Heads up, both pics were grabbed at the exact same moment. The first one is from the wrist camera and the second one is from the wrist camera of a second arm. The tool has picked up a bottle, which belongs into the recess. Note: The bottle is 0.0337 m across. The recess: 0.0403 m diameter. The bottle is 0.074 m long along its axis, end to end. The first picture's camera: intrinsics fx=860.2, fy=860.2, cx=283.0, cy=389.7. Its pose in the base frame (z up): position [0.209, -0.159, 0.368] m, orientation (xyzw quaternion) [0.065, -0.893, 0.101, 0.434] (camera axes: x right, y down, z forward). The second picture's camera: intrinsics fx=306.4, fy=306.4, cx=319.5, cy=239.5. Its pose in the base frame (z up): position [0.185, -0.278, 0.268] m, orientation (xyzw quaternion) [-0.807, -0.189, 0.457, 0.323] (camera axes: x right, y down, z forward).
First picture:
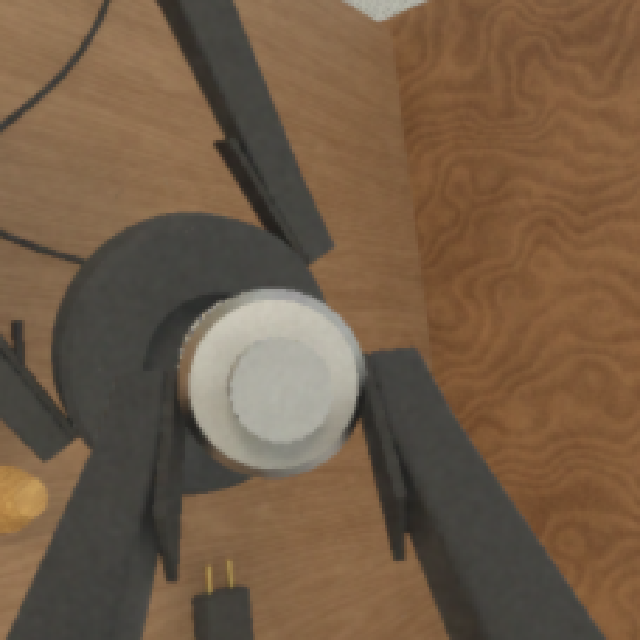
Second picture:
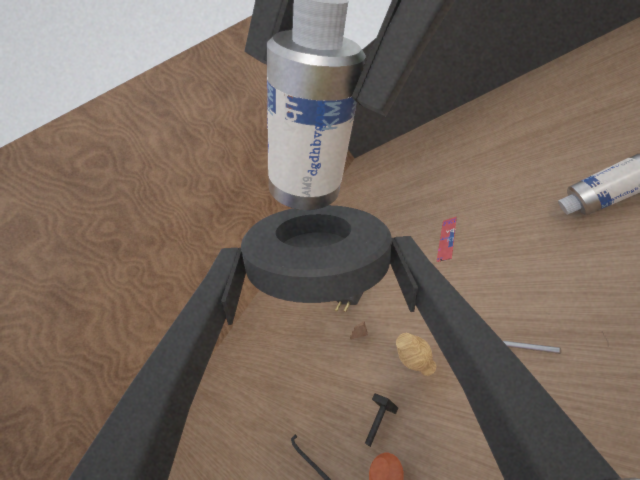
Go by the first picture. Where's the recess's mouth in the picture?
(215, 366)

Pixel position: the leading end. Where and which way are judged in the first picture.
(248, 365)

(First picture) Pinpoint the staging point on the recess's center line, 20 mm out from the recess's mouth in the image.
(242, 385)

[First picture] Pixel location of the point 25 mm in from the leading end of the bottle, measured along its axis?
(256, 372)

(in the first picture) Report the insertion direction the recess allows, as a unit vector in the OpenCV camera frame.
[-0.41, -0.25, 0.88]

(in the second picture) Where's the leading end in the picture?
(303, 190)

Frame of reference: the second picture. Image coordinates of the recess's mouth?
(313, 229)

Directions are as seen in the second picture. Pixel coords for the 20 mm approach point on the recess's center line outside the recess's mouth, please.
(310, 193)

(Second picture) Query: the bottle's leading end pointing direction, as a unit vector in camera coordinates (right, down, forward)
[-0.11, 0.69, 0.72]

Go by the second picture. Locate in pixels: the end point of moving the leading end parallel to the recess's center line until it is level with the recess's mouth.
(307, 233)

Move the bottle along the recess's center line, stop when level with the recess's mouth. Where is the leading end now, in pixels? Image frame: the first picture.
(215, 345)

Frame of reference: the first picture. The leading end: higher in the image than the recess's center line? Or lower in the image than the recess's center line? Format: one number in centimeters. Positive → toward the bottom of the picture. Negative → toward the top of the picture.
-0.58

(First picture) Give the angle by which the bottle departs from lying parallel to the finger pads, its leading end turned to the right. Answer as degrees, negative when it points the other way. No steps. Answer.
-5.2

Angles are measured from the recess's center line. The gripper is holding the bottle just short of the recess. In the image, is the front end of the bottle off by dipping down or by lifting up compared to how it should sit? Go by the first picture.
down

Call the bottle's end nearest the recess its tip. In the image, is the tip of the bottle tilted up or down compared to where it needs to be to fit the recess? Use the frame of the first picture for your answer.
down

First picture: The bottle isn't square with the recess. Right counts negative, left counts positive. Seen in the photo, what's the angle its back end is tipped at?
17.1°

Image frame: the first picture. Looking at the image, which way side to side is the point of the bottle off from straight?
Right
